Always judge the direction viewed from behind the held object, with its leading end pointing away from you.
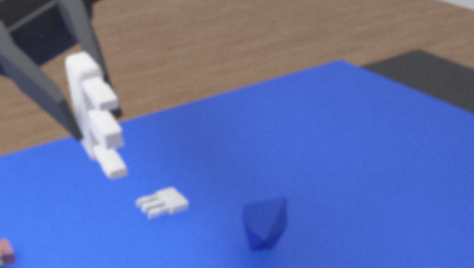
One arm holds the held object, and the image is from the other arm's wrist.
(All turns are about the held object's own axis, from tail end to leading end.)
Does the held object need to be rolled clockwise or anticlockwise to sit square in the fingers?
Clockwise
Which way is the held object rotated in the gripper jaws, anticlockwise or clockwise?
Anticlockwise
